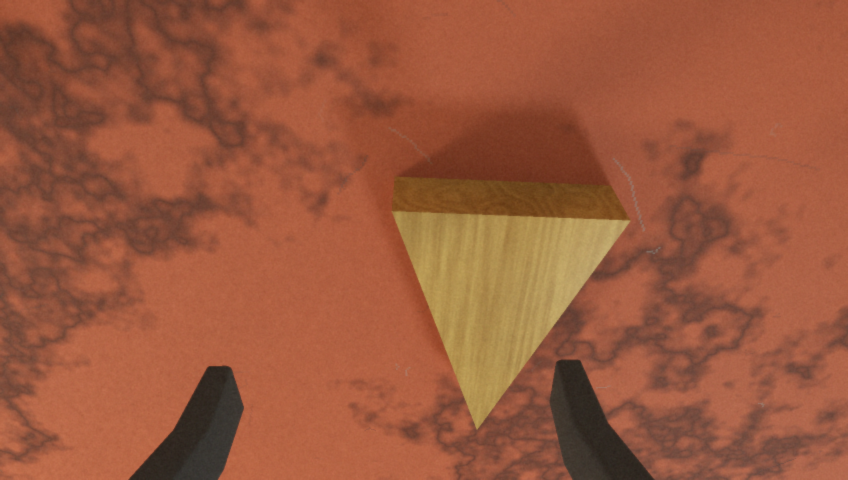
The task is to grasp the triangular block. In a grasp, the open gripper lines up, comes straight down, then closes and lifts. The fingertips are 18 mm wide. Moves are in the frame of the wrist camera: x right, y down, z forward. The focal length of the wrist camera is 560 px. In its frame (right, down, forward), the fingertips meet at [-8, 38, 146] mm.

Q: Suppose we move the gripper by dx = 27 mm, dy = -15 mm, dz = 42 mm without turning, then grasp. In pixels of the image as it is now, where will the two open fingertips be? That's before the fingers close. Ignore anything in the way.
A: [359, 311] and [603, 306]

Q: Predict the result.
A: It's held firmly, and lifts cleanly.

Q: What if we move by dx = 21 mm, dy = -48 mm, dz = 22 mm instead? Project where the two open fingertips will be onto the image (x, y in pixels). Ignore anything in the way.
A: [333, 210] and [606, 205]

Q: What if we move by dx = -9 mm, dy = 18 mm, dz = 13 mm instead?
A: [221, 439] and [509, 434]
